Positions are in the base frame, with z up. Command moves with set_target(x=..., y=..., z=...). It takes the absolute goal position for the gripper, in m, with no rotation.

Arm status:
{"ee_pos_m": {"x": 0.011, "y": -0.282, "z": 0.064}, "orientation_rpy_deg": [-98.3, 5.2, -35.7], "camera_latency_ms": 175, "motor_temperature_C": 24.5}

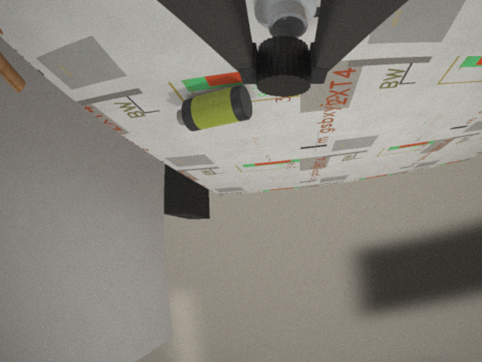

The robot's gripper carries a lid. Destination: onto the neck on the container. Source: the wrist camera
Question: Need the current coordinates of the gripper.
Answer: {"x": 0.011, "y": -0.282, "z": 0.064}
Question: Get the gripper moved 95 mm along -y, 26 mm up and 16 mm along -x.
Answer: set_target(x=-0.005, y=-0.377, z=0.090)
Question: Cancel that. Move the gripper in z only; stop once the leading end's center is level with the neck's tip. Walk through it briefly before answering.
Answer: Now at {"x": 0.011, "y": -0.282, "z": 0.064}
Move by {"x": 0.000, "y": 0.000, "z": -0.013}
x: 0.011 + 0.000 = 0.011
y: -0.282 + 0.000 = -0.282
z: 0.064 - 0.013 = 0.051
So: set_target(x=0.011, y=-0.282, z=0.051)
